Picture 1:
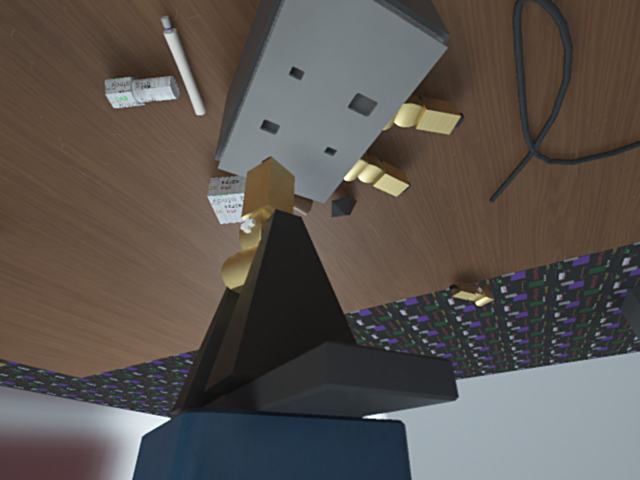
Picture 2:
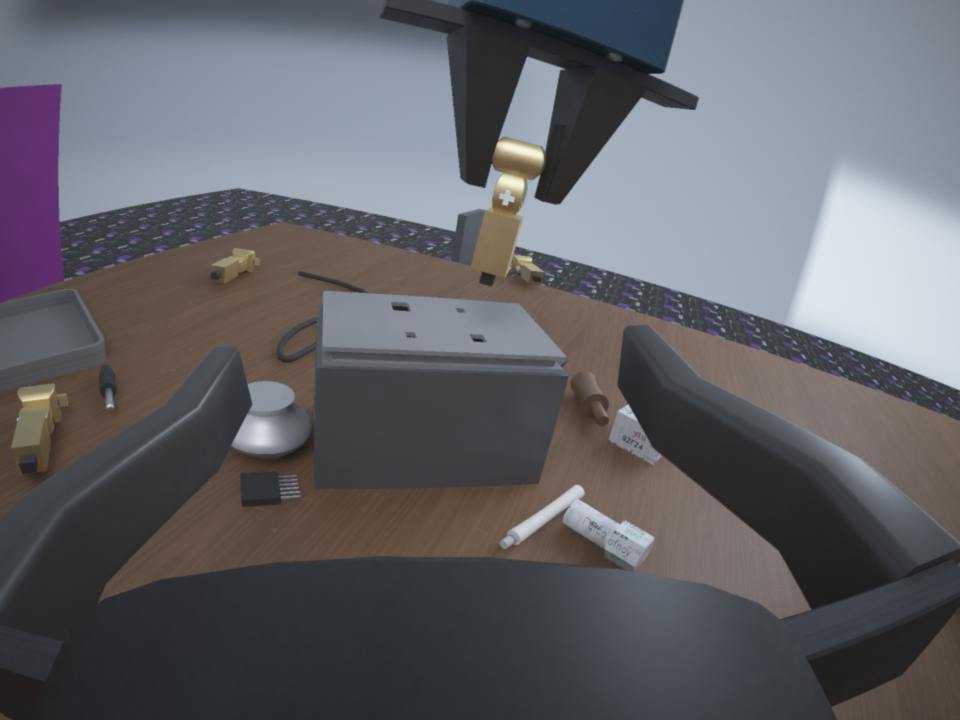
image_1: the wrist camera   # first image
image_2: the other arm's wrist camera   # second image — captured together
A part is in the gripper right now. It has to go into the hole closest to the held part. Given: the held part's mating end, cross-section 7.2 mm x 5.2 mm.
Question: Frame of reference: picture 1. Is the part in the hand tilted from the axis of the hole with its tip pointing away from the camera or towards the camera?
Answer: Towards

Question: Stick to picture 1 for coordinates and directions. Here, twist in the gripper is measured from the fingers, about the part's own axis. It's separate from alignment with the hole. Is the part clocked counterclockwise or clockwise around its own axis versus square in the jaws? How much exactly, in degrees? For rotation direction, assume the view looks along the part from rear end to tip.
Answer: Clockwise, 25.3 degrees

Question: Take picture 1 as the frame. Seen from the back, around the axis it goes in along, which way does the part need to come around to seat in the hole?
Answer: Counterclockwise

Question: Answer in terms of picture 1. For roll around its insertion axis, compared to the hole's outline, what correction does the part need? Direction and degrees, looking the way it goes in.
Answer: Counterclockwise 25.3°

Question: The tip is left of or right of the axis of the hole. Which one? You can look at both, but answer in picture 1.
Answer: Right

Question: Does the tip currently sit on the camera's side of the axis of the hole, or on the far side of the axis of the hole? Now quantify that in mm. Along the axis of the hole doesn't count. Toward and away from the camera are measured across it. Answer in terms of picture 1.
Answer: Far side, 0.5 mm
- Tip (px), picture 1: [272, 163]
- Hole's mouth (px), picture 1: [270, 127]
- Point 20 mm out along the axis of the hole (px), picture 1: [268, 158]
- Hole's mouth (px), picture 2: [478, 338]
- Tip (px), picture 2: [486, 283]
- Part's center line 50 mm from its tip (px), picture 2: [520, 154]
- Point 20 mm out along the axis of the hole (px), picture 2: [487, 290]
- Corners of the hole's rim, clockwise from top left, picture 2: [469, 334], [482, 334], [487, 342], [473, 341]
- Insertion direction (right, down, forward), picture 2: [-0.17, 0.89, 0.42]
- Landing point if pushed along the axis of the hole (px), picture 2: [476, 336]
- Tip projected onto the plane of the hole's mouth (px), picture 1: [273, 128]

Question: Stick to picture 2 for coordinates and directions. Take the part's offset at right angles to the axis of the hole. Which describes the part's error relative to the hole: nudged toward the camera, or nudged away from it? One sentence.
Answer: It's nudged away from the camera.

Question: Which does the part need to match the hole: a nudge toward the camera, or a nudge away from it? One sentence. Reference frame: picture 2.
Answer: It needs a nudge toward the camera.
